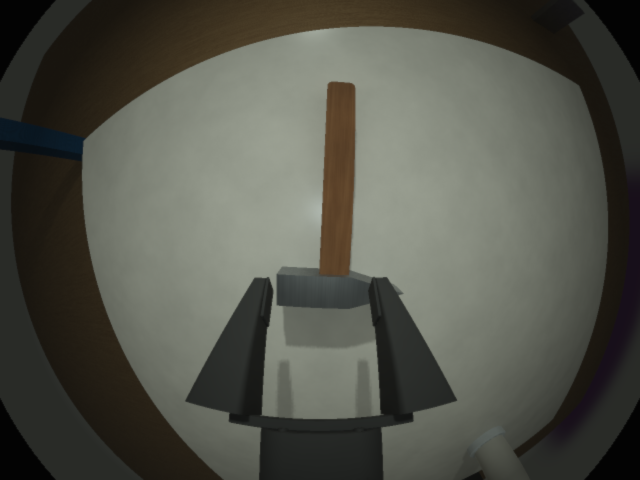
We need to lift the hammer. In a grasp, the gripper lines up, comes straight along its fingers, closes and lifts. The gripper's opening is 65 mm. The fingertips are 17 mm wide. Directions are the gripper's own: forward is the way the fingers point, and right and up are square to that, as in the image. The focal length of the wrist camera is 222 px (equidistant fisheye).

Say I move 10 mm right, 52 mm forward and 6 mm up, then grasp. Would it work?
Yes.

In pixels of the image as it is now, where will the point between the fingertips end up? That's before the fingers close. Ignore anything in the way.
[333, 223]

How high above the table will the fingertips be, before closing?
11 mm

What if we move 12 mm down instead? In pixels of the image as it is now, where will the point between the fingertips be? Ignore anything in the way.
[320, 293]

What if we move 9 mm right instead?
[334, 284]

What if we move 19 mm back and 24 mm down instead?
[321, 325]

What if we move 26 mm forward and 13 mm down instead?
[320, 264]

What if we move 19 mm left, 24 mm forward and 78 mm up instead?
[281, 154]

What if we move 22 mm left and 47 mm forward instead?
[292, 233]

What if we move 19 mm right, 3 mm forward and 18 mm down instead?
[347, 294]

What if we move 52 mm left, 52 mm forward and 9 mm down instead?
[259, 237]
